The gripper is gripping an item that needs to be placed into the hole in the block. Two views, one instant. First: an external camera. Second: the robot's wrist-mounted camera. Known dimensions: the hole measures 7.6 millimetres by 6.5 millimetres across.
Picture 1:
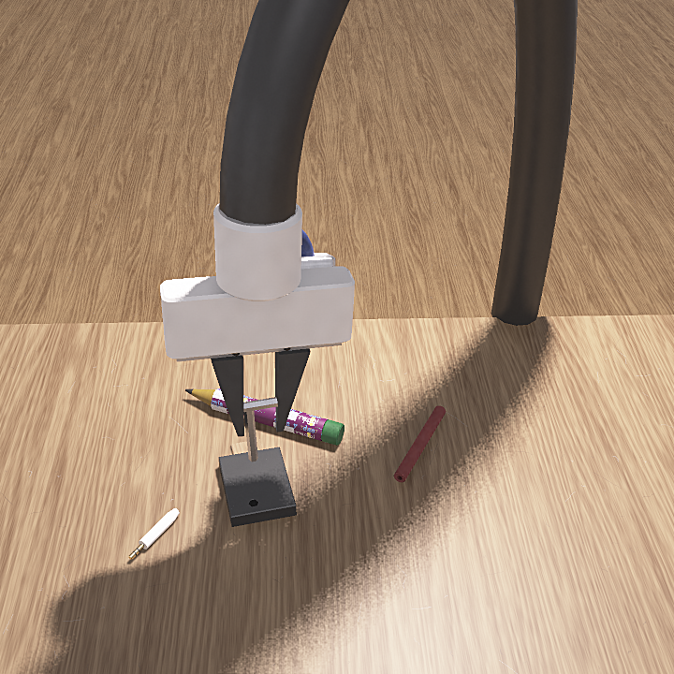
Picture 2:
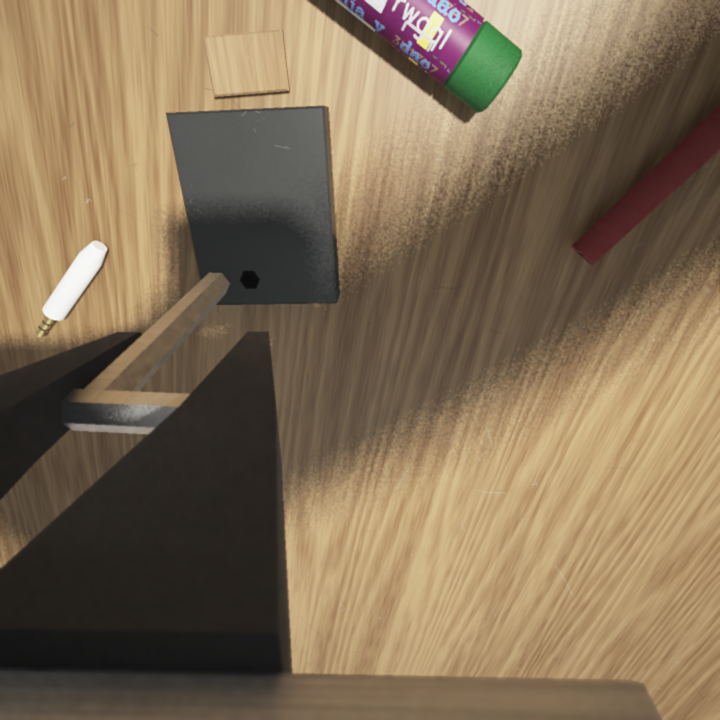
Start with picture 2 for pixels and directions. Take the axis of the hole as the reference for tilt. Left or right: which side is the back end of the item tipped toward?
Left

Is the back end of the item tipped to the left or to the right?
left

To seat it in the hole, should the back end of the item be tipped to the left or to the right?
right

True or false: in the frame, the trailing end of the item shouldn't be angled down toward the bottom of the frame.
True

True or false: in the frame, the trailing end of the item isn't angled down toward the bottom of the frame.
False

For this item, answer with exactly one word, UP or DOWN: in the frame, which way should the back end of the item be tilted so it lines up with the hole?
UP

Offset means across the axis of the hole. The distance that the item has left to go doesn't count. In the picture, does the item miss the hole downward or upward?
It misses upward in the picture.

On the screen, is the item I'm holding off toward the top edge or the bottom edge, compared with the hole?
top

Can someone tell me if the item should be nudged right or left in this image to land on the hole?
It should be nudged left.

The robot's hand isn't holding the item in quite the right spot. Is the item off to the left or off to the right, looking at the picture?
It's off to the right.

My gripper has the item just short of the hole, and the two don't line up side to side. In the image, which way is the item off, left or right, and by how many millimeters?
Right, 2.7 mm
